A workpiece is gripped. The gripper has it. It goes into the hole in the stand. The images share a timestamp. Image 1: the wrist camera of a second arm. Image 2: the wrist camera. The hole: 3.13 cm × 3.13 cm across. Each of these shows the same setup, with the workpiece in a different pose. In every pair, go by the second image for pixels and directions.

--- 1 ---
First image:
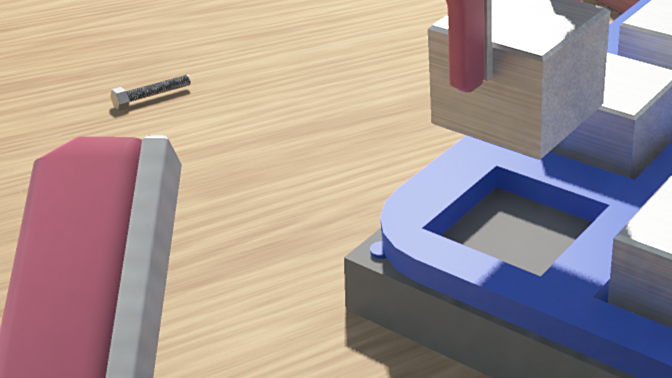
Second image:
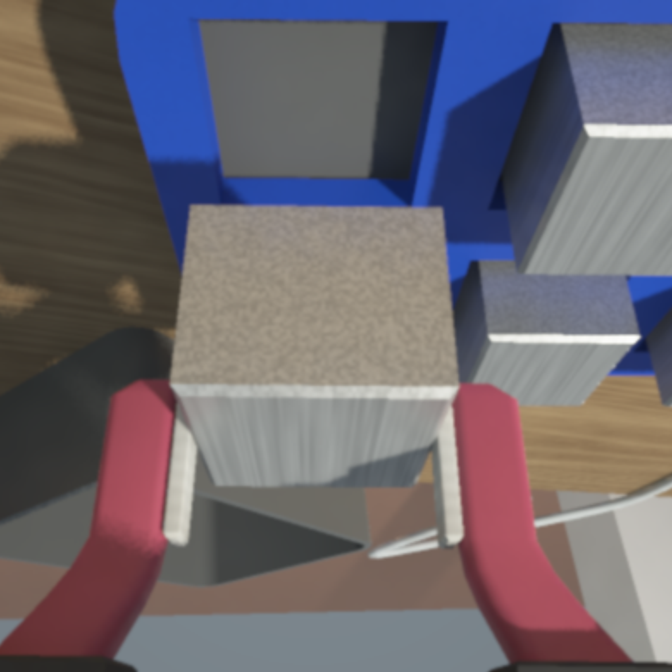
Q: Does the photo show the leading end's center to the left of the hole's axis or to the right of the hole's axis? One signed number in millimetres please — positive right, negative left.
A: 0.0
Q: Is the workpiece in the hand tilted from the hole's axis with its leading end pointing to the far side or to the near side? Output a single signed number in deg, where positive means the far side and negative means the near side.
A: 0
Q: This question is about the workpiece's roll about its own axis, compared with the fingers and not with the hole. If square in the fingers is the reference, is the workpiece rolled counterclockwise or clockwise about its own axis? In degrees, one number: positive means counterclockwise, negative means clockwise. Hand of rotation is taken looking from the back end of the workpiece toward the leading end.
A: 0
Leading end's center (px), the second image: (315, 278)
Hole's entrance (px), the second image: (317, 128)

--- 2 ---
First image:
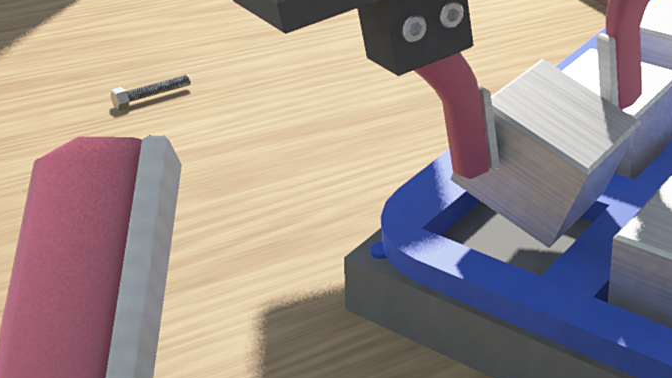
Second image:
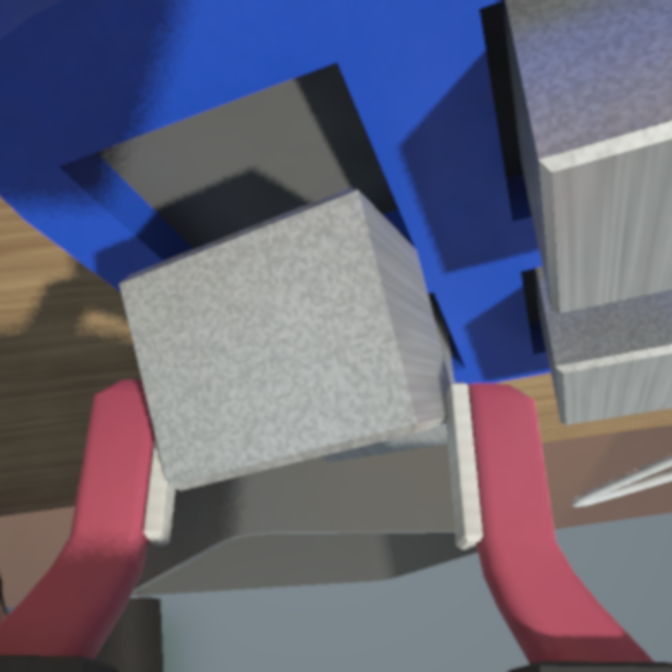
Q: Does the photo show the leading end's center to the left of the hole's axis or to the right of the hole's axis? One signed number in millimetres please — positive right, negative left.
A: 2.7
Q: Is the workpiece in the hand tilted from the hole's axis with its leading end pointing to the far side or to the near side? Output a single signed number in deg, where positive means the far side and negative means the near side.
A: -16
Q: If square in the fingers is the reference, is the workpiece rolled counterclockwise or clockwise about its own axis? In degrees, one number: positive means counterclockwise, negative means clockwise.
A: 21
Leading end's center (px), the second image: (281, 258)
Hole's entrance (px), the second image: (257, 211)

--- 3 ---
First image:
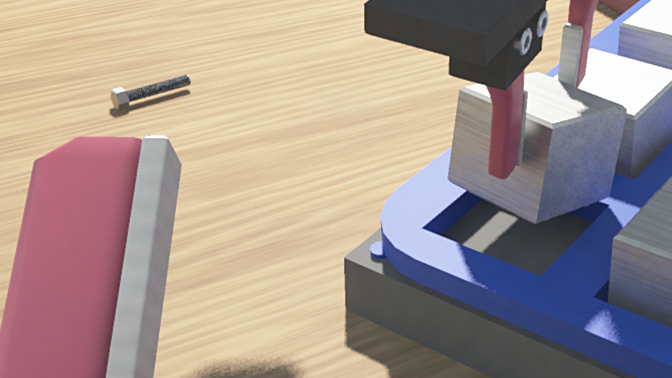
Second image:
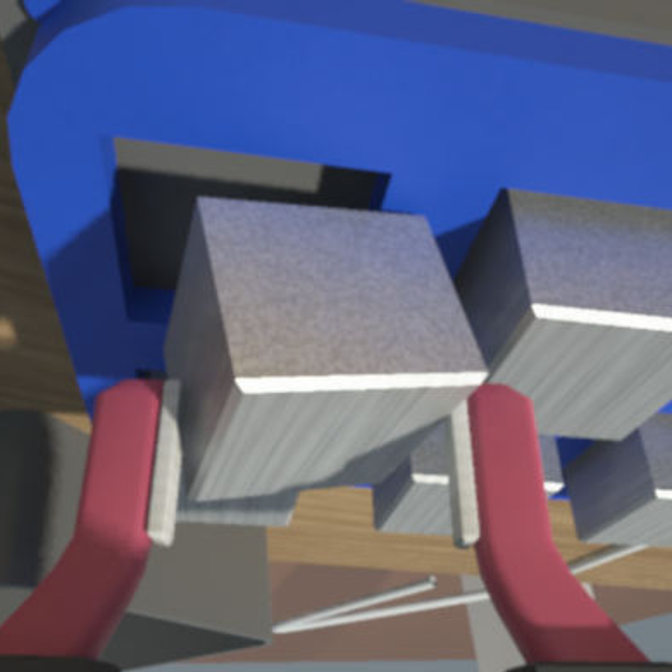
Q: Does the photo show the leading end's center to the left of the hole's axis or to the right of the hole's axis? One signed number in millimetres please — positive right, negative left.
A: 5.4
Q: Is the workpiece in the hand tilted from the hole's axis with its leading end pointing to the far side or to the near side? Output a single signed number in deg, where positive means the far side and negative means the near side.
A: -2
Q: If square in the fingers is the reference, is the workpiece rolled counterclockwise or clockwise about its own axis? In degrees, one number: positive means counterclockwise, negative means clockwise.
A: -19
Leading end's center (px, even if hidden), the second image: (283, 282)
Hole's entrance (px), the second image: (241, 257)
